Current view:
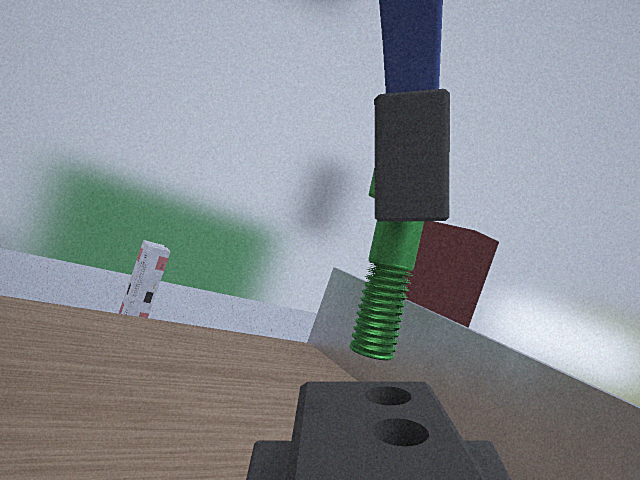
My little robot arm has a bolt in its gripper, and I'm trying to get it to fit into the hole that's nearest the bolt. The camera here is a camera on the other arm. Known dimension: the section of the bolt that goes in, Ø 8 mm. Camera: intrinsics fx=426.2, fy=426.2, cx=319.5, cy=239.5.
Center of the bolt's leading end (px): (371, 352)
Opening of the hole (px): (400, 431)
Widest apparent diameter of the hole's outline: 57 px
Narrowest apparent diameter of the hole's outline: 27 px
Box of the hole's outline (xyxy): [372, 418, 428, 446]
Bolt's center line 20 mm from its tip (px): (396, 237)
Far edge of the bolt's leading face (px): (371, 347)
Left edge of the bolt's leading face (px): (349, 347)
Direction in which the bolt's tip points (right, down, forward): [-0.21, 0.98, 0.01]
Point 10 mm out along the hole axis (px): (400, 372)
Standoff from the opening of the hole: 13 mm
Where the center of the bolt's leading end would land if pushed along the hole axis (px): (371, 426)
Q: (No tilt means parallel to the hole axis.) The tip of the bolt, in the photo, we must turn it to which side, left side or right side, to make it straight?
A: right
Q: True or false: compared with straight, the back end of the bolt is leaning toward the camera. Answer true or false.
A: false
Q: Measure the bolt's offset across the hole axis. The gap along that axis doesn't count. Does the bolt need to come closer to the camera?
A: Yes.
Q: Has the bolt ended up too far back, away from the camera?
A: Yes
